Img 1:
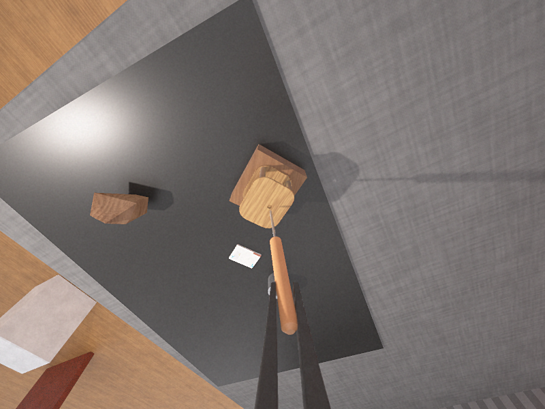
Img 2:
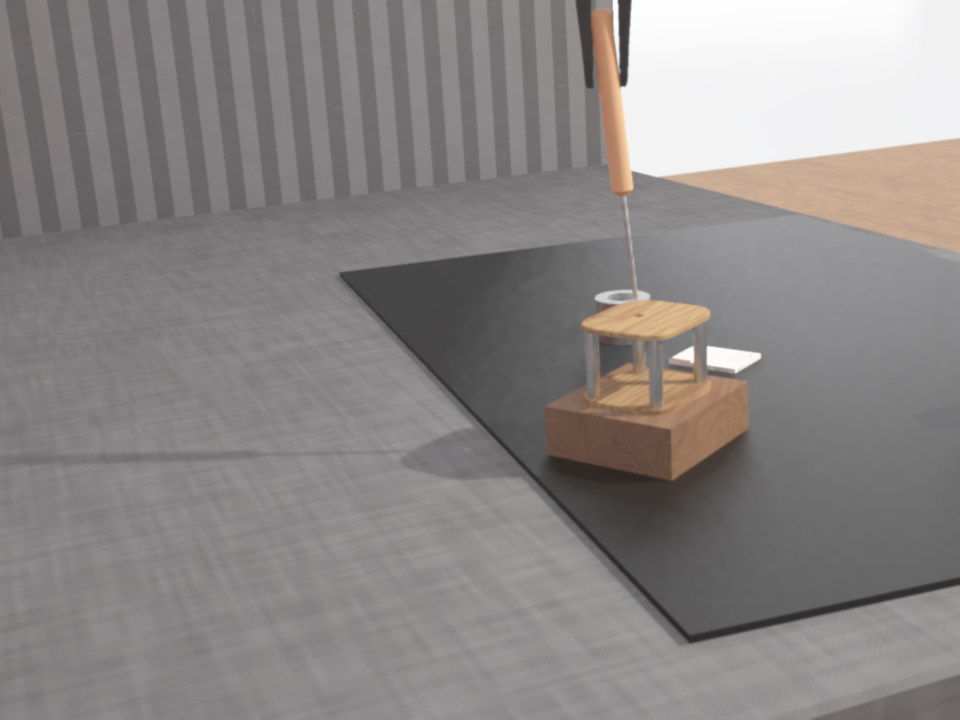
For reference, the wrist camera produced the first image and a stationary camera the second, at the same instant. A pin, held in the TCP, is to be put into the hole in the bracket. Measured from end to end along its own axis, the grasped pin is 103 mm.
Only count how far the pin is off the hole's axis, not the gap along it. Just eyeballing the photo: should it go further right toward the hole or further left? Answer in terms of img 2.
It should go further right.
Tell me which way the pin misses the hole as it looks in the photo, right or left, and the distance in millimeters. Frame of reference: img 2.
Left, 0.6 millimeters
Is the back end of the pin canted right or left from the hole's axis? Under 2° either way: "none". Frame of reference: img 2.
left
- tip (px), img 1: (270, 210)
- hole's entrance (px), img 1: (269, 206)
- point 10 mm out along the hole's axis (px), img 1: (269, 213)
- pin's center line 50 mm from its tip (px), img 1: (277, 250)
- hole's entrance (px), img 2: (638, 315)
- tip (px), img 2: (636, 301)
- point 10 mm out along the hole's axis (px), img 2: (637, 288)
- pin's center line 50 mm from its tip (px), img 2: (619, 163)
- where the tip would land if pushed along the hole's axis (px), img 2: (636, 315)
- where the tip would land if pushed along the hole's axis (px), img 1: (270, 206)
